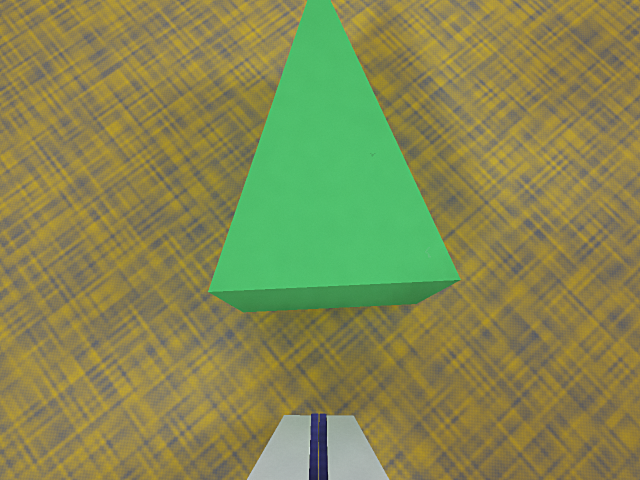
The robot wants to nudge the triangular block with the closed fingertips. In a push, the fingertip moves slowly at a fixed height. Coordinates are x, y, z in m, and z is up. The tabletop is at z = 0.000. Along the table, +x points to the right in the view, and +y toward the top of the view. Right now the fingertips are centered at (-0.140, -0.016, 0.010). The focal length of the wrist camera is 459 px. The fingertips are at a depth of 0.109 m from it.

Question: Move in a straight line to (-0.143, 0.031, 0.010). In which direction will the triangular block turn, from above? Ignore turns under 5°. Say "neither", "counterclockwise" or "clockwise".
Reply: clockwise
